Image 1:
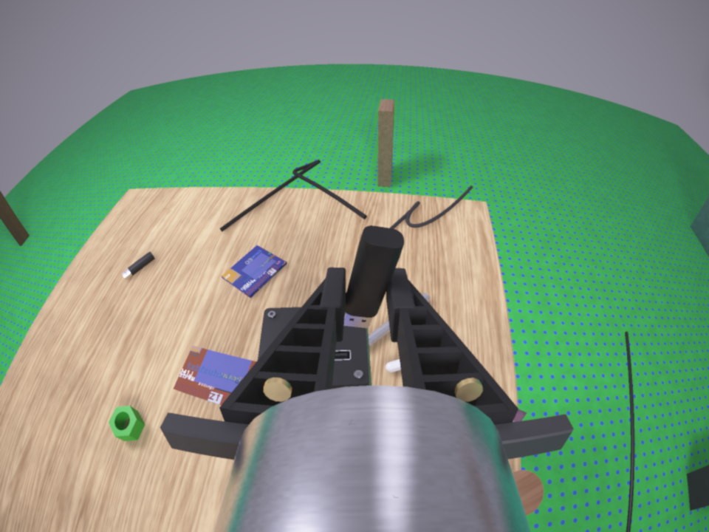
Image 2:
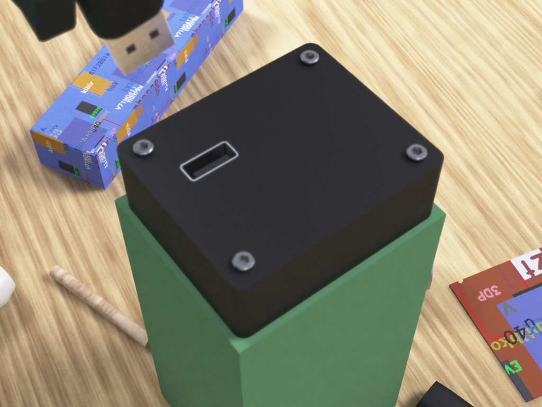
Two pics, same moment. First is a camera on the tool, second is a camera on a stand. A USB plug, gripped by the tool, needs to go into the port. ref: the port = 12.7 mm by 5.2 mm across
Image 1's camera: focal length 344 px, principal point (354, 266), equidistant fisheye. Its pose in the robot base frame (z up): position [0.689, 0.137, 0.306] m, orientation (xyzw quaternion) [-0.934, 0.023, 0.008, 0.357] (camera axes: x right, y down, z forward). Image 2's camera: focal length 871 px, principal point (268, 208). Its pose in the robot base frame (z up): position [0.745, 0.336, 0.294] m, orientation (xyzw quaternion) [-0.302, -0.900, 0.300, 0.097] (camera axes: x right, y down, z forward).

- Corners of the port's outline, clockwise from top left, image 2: (180, 166), (225, 141), (237, 155), (193, 180)
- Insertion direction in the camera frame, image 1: [0.03, 0.67, 0.75]
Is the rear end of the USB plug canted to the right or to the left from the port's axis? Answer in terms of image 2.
Left
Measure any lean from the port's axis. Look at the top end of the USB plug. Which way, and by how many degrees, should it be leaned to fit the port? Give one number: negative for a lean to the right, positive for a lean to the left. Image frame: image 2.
-10°
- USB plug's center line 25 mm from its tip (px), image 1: (366, 288)
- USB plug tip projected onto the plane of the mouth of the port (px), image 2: (164, 173)
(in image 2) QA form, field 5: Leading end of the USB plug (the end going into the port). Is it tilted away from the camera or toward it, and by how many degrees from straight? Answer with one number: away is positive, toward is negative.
6°
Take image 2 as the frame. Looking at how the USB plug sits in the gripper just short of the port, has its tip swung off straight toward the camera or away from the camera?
Its tip has swung 6° away from the camera.
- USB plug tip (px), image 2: (145, 53)
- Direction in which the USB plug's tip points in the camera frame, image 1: [-0.17, 0.66, 0.73]
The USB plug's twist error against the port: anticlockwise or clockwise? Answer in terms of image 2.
The twist error is clockwise.
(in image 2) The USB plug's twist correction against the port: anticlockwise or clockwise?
The twist correction is anticlockwise.
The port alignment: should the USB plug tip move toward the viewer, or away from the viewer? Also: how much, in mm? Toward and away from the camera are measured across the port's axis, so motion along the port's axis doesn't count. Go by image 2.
Away, 2 mm
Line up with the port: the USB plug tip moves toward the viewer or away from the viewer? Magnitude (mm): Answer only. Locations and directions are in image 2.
Away, 2 mm
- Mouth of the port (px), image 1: (338, 355)
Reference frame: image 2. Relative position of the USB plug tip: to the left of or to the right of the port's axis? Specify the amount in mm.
Left, 11 mm
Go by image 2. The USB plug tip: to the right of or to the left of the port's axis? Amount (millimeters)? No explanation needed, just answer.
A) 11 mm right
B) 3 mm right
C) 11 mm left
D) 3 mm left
C
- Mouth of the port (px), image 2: (209, 160)
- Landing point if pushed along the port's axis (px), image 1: (357, 359)
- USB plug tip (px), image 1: (355, 322)
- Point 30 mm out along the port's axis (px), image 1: (333, 326)
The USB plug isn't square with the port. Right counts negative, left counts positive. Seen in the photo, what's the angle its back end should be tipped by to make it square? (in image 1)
12°
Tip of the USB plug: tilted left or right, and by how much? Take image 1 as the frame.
Left by 12°
